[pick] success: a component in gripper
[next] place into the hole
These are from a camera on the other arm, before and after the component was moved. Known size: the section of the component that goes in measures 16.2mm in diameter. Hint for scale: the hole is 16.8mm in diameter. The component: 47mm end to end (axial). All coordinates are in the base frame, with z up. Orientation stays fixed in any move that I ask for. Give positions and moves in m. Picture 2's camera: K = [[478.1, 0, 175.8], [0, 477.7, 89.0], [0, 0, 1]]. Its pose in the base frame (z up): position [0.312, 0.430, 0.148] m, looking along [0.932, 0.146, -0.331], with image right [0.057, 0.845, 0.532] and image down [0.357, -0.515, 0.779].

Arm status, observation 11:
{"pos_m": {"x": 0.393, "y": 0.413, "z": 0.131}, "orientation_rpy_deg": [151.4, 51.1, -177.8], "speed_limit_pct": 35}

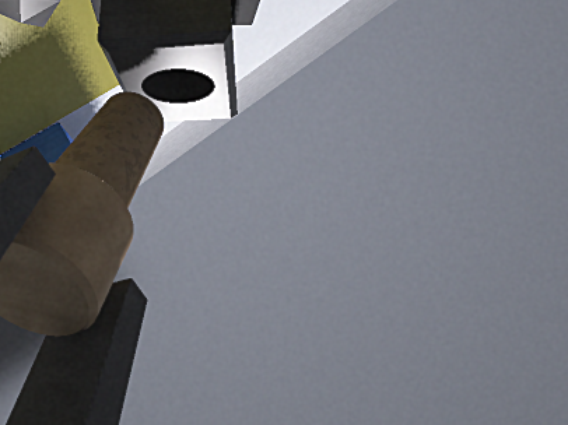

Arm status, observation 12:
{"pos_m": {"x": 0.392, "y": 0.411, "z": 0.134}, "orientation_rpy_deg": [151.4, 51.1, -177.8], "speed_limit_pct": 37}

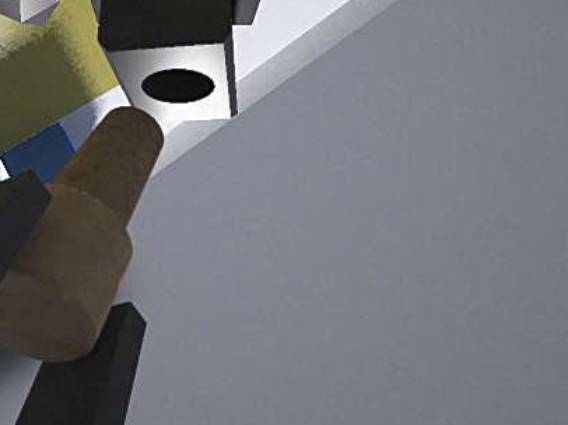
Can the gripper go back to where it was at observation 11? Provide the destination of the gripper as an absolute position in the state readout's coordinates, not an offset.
{"x": 0.393, "y": 0.413, "z": 0.131}

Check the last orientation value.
[151.4, 51.1, -177.8]
